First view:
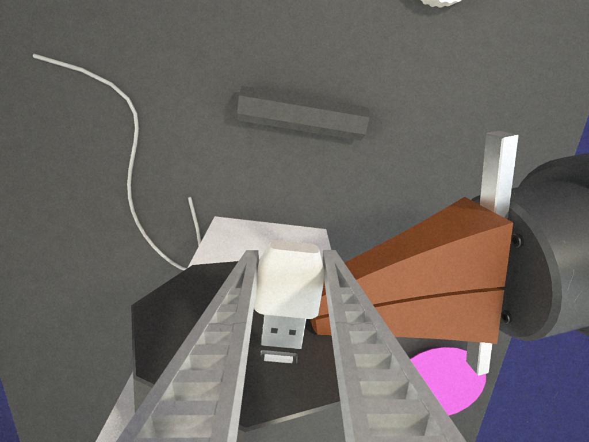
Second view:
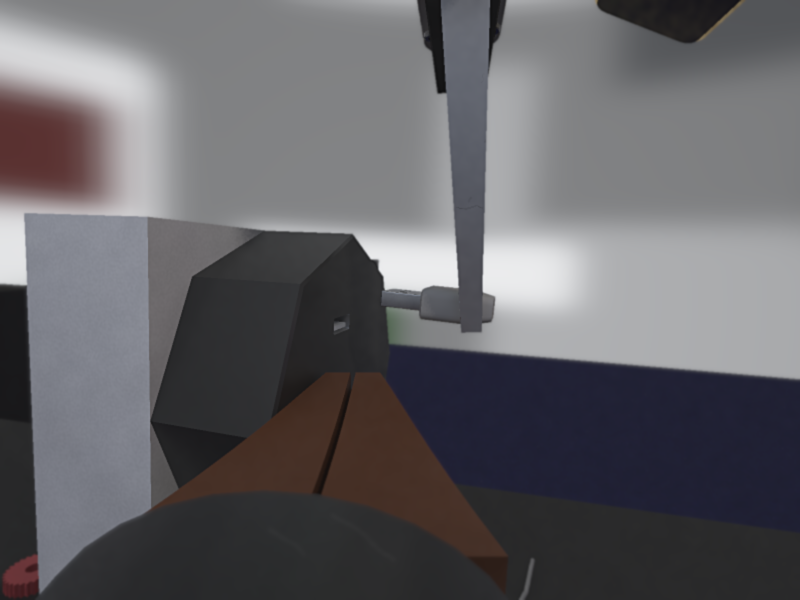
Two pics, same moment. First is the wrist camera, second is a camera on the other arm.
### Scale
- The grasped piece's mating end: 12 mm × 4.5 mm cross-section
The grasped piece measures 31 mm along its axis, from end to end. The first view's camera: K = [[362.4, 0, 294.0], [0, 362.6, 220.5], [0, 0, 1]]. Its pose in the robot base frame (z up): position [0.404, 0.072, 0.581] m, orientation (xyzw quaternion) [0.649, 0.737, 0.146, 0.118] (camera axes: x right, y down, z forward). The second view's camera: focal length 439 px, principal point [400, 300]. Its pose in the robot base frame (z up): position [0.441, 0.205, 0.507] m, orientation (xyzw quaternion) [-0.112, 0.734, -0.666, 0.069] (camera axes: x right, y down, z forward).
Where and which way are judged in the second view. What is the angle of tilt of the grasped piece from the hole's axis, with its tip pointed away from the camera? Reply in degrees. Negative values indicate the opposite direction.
0
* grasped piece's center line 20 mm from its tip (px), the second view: [453, 304]
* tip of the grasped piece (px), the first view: [281, 342]
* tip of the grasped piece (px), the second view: [386, 296]
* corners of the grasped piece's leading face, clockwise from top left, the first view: [261, 336], [300, 339], [301, 349], [260, 345]
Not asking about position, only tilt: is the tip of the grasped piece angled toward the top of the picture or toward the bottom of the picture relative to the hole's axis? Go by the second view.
up
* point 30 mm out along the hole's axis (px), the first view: [290, 279]
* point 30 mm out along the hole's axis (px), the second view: [438, 332]
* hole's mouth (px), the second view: [341, 323]
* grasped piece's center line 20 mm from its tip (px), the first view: [289, 283]
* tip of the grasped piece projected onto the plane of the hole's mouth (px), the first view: [276, 378]
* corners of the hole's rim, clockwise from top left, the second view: [334, 318], [349, 313], [349, 328], [333, 335]
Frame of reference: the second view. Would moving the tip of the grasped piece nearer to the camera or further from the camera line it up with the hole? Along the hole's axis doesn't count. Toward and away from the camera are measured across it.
further
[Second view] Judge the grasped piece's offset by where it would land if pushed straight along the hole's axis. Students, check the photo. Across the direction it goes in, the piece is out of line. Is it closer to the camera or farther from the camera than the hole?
Closer
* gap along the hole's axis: 14 mm
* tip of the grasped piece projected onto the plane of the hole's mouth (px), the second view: [343, 293]
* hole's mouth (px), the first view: [279, 356]
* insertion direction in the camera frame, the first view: [-0.13, 0.92, 0.36]
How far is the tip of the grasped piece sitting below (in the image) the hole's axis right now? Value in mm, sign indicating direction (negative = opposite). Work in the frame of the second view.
-9
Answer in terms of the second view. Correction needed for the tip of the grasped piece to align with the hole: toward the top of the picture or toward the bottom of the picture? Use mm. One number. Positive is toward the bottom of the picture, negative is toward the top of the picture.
+9
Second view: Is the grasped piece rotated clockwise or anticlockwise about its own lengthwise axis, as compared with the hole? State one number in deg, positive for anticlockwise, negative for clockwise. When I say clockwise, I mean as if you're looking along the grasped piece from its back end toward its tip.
0
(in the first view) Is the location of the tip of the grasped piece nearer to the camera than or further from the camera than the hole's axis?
nearer
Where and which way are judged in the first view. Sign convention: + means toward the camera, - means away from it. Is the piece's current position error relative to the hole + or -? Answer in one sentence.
The error is +.
